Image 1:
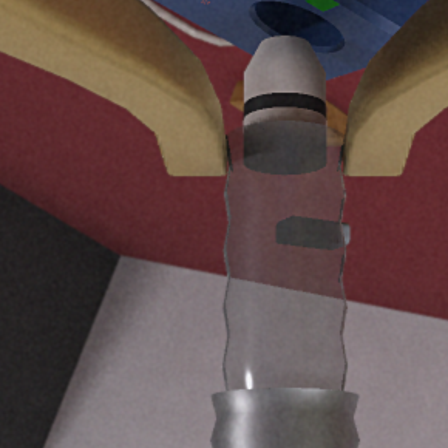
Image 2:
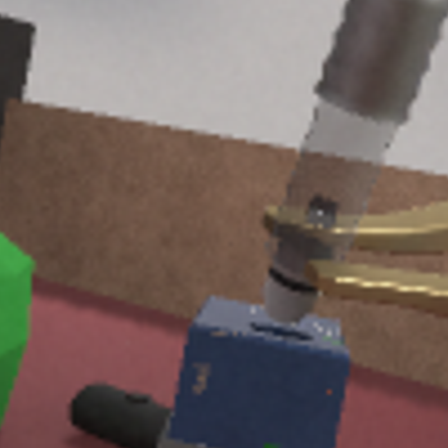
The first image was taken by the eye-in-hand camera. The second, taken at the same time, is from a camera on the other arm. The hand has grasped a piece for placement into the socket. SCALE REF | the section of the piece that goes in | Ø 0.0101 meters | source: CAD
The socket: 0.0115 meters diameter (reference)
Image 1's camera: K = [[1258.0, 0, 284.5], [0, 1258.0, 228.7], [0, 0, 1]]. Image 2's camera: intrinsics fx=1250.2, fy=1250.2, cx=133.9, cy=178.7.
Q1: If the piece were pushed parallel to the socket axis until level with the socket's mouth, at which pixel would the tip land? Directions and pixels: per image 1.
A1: [292, 26]

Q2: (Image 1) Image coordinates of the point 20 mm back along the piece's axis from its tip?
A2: [285, 201]

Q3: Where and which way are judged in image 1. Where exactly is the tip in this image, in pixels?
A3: [285, 45]

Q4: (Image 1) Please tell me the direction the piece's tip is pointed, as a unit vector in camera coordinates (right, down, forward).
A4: [0.00, -0.97, 0.23]

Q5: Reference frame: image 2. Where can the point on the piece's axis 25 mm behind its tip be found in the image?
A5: [326, 197]

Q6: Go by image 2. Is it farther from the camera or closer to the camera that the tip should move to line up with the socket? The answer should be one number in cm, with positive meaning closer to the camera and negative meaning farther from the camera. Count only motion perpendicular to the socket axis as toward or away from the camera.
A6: 0.05

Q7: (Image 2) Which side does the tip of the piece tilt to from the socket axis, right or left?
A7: Left

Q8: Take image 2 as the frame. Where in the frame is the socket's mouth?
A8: [280, 331]

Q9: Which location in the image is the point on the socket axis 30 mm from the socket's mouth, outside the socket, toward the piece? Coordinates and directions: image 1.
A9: [212, 247]

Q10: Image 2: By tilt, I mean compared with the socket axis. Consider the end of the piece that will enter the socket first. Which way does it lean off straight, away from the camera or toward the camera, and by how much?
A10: Away from the camera, 17.7°

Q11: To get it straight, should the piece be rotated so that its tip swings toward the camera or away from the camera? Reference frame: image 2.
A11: Toward the camera

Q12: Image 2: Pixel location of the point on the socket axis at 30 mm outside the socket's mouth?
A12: [310, 173]

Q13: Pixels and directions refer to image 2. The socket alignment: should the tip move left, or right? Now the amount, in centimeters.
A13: 0.03 cm right

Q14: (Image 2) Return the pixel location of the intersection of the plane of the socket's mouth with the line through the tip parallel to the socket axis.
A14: [278, 331]

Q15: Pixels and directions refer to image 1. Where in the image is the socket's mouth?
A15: [296, 27]

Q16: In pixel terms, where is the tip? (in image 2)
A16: [281, 316]
